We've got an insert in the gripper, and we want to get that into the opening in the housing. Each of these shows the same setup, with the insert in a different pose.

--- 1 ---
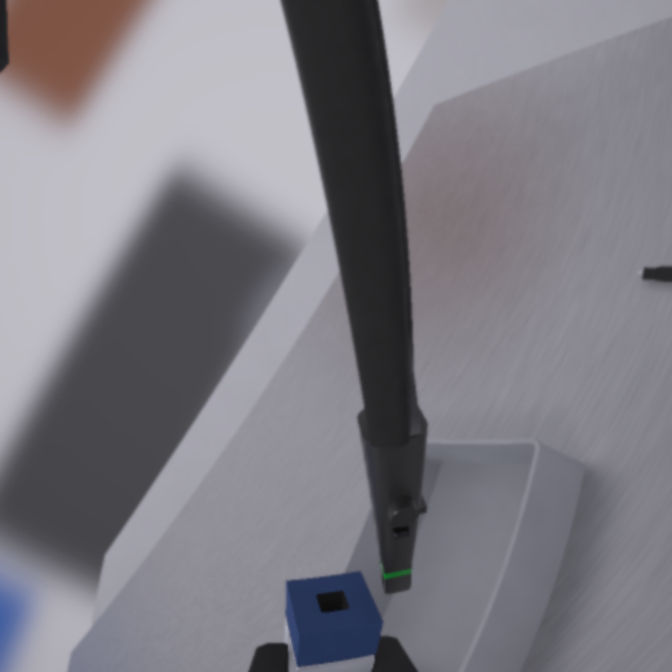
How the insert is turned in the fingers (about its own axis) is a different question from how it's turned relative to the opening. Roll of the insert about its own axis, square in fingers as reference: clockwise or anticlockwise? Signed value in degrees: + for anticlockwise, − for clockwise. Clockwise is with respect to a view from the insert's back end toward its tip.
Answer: 17

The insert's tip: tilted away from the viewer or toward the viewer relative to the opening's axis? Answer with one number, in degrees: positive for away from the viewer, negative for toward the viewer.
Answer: 9

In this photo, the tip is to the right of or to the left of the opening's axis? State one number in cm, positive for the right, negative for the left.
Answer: 0.9

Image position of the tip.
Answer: (395, 585)

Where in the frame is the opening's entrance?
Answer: (332, 601)

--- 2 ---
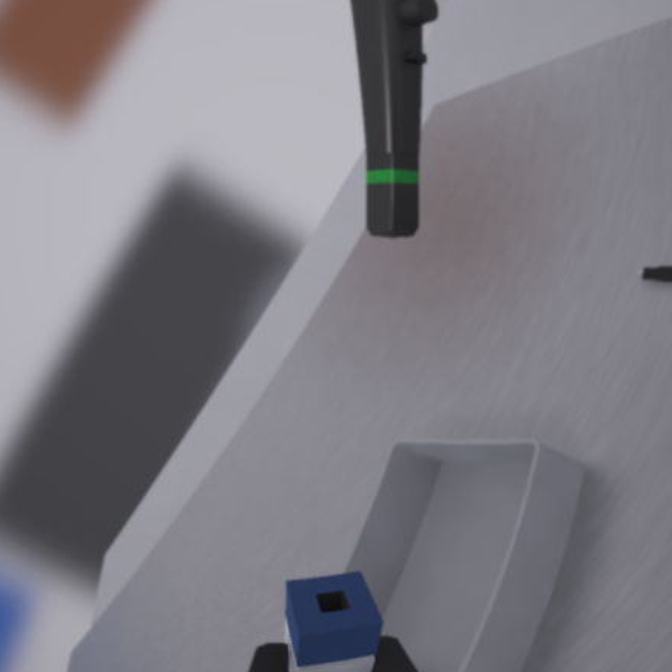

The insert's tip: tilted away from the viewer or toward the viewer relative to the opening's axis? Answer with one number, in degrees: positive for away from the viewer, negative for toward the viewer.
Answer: 2

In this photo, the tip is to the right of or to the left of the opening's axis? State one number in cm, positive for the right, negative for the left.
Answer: 0.4

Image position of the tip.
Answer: (392, 236)

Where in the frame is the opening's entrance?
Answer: (332, 601)

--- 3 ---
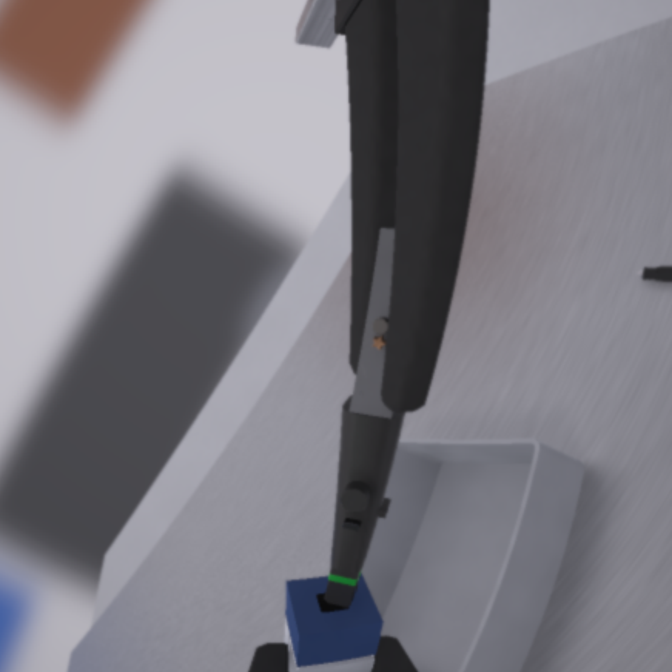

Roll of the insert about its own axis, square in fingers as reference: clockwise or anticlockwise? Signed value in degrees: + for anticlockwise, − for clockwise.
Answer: -30

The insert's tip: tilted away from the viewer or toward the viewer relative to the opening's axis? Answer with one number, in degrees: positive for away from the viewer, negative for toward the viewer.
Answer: -3

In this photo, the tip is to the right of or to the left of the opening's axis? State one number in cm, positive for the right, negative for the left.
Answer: 0.1

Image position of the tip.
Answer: (339, 598)

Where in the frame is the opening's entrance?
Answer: (332, 601)

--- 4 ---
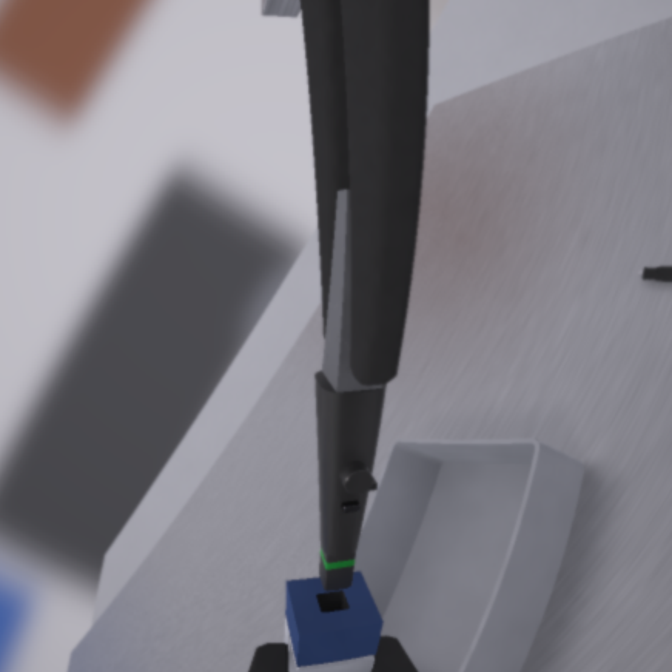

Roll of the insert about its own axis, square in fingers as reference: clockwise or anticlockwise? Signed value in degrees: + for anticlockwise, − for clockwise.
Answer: 0

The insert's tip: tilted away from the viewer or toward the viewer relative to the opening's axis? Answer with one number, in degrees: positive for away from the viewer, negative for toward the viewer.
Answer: 0

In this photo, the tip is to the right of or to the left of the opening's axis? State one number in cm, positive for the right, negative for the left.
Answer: 0.0

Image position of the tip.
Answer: (334, 582)

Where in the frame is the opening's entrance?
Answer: (332, 601)

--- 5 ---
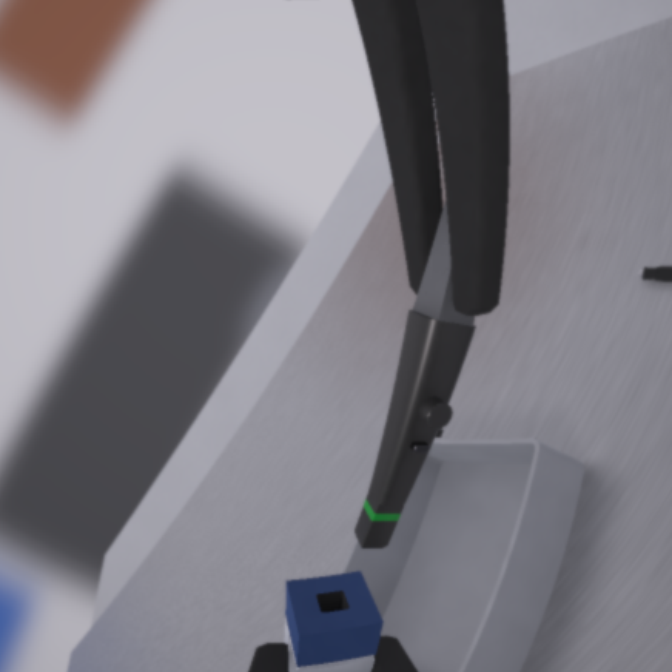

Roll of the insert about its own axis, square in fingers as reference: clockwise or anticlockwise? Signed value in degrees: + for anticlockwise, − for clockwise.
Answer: 0

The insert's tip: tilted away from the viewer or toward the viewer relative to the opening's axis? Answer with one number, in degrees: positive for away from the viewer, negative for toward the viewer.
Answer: -6

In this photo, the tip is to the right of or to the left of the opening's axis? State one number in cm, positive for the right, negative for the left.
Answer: 0.4

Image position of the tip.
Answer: (369, 542)

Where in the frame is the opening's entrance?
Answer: (332, 601)

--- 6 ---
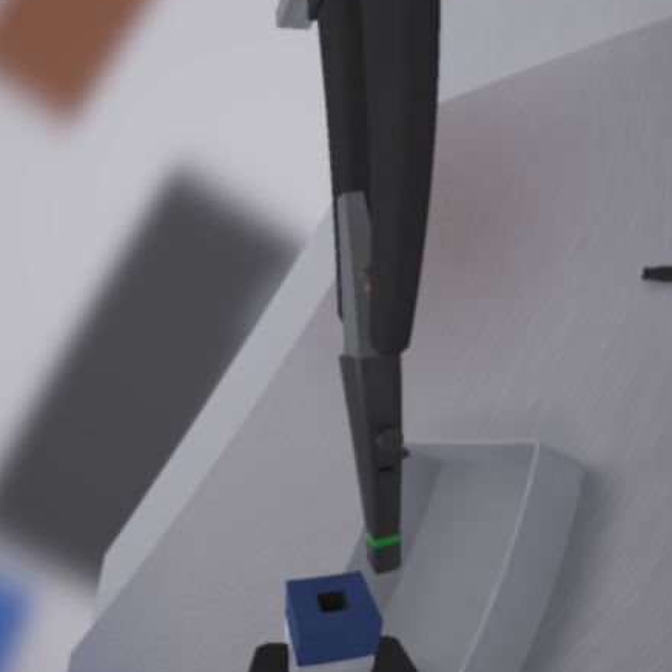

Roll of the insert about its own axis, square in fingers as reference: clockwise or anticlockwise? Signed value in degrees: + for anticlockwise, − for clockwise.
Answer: 0

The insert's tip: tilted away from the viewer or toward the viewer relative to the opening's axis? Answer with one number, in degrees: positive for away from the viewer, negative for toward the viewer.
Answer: -10

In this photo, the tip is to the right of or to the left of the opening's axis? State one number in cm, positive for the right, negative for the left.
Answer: 0.7

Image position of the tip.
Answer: (384, 567)

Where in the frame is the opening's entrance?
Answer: (332, 601)

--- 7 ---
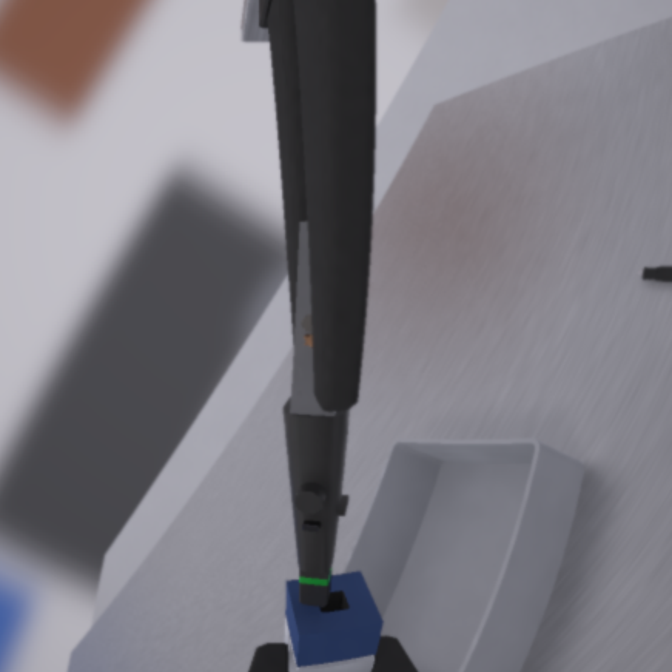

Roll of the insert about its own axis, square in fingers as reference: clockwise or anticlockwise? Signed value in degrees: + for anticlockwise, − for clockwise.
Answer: -22

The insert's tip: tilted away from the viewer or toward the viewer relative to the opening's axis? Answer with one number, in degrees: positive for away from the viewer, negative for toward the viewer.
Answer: -2

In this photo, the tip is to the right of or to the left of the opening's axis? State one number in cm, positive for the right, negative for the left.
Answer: -0.3

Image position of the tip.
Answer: (315, 598)

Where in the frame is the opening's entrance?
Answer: (332, 601)

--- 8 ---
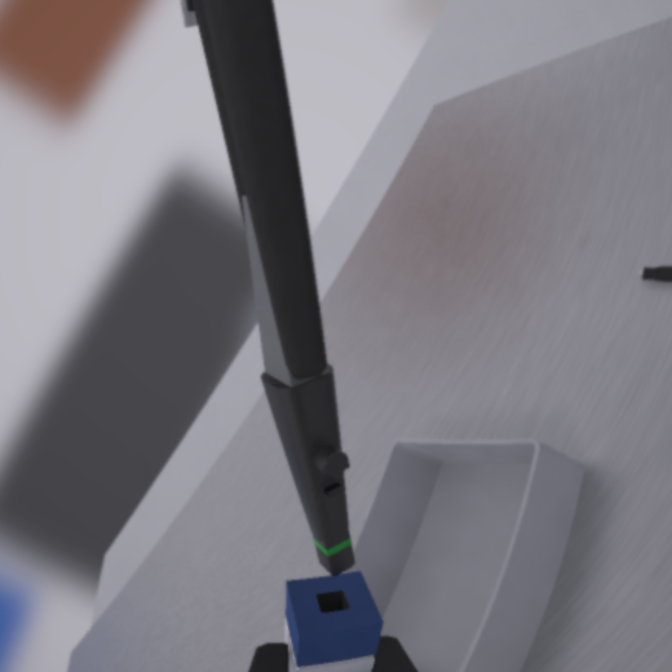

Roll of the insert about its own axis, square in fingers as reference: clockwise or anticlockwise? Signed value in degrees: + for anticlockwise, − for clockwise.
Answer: 18

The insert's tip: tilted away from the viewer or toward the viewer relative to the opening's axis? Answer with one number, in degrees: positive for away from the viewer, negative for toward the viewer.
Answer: 3

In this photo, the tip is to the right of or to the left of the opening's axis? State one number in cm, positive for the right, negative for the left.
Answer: 0.0

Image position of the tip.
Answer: (337, 566)

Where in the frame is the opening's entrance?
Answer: (332, 601)
